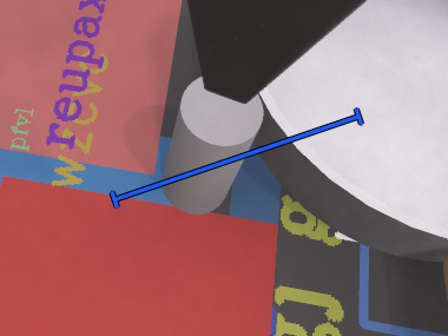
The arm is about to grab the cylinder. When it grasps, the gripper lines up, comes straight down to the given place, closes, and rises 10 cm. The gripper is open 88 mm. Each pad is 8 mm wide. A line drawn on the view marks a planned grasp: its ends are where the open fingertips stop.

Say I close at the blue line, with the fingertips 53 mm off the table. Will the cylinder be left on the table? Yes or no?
Yes
